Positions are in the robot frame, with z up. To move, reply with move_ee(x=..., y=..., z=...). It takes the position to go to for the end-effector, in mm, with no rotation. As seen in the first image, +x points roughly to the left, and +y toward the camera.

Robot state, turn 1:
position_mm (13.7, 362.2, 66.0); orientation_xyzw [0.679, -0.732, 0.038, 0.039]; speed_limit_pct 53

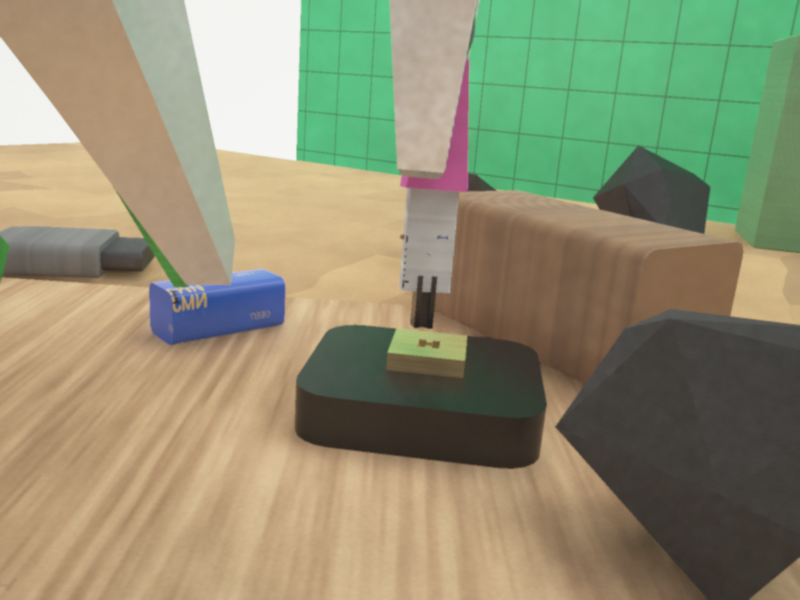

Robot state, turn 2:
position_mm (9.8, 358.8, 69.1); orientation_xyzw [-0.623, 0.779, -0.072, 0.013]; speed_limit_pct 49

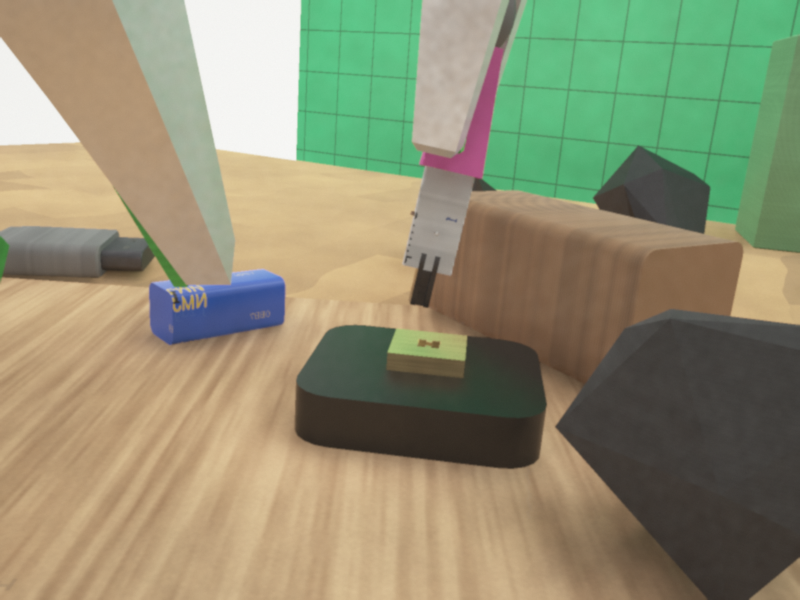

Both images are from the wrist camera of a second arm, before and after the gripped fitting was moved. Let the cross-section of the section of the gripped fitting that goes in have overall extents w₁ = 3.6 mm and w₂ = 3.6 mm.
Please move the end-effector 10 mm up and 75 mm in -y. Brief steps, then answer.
Now at (9.8, 358.8, 69.1)
Move by (0.0, -75.0, 10.0)
x: 9.8 + 0.0 = 9.8
y: 358.8 - 75.0 = 283.8
z: 69.1 + 10.0 = 79.1
So: move_ee(x=9.8, y=283.8, z=79.1)
